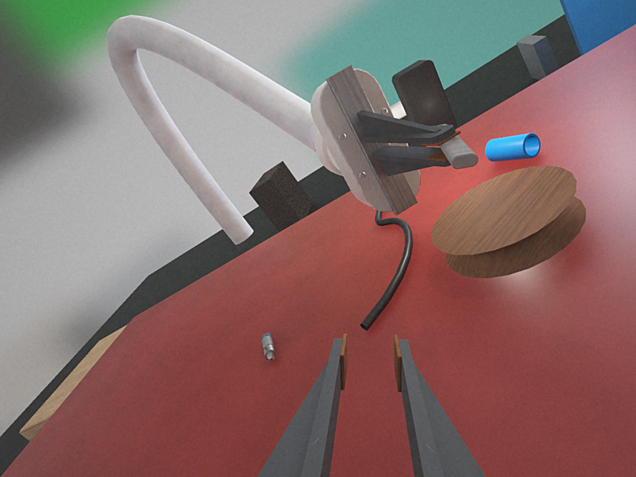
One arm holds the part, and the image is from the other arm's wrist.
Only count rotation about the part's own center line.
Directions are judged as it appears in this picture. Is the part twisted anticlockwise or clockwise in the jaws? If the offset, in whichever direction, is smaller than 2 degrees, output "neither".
clockwise

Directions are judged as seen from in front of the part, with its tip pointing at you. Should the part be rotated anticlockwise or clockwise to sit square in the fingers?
anticlockwise

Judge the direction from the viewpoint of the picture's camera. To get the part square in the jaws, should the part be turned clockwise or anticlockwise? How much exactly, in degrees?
17 degrees anticlockwise

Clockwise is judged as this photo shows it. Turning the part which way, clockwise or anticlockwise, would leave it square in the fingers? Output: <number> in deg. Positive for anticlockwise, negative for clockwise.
+17
